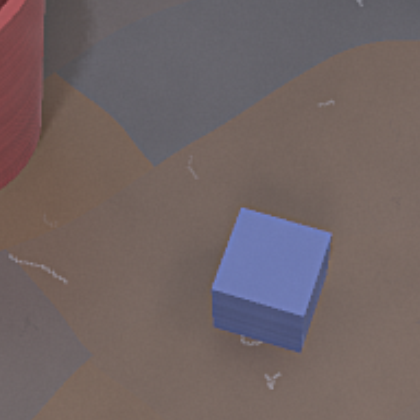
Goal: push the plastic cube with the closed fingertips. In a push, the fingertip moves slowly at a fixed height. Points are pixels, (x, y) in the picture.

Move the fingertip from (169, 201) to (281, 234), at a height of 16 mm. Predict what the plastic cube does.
It slides, and turns clockwise by about 50° (seen from above).
